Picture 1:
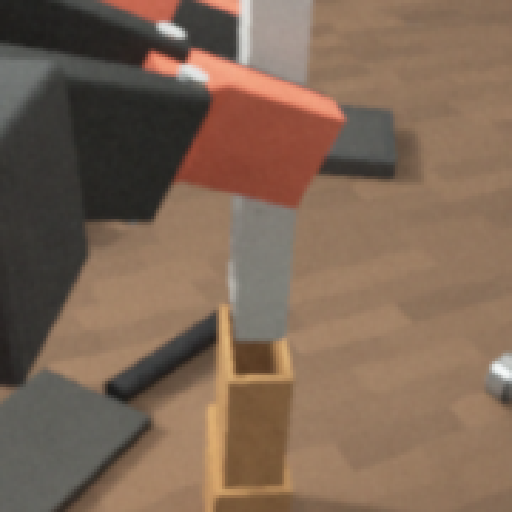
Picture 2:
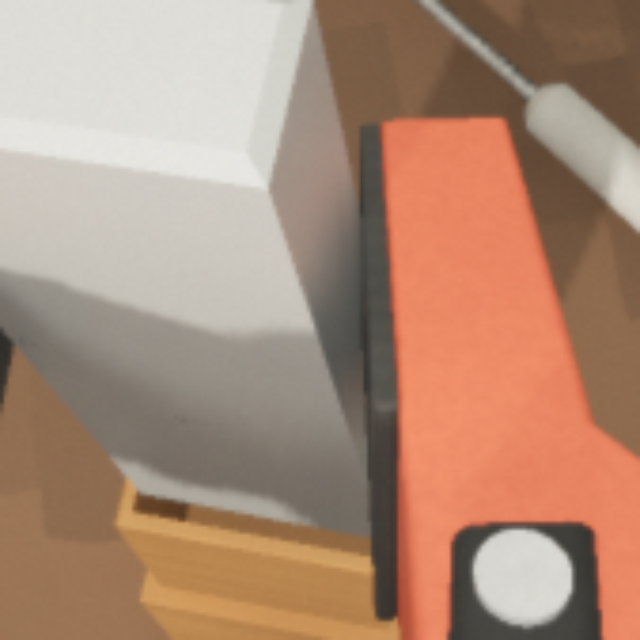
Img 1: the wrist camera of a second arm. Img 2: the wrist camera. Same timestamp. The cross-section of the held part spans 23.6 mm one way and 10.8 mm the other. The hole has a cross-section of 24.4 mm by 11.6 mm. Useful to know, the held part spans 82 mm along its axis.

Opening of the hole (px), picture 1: [255, 340]
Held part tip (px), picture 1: [256, 313]
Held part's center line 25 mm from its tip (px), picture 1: [261, 214]
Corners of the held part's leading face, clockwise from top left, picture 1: [234, 286], [270, 286], [279, 340], [240, 341]
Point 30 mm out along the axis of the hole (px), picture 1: [263, 230]
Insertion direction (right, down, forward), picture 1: [-0.11, 0.81, 0.58]
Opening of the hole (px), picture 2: [262, 474]
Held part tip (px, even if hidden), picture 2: [275, 460]
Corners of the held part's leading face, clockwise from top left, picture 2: [179, 397], [392, 435], [376, 527], [158, 485]
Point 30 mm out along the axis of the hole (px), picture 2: [232, 387]
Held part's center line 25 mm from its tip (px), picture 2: [234, 381]
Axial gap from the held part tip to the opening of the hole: 10 mm
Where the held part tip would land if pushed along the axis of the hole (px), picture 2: [282, 484]
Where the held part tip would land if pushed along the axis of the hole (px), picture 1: [253, 347]

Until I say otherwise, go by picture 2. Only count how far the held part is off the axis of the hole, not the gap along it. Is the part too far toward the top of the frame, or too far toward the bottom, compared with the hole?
Too far toward the bottom

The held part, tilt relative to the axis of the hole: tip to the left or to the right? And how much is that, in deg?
3° right

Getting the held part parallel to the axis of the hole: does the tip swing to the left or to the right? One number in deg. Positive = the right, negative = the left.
-3

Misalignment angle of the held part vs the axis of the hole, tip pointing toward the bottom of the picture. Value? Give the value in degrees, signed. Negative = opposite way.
+1

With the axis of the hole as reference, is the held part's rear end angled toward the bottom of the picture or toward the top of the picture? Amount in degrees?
1° up

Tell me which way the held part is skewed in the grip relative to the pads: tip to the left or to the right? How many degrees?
5° right

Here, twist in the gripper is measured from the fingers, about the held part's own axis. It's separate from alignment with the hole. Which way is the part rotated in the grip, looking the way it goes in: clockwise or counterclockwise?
clockwise
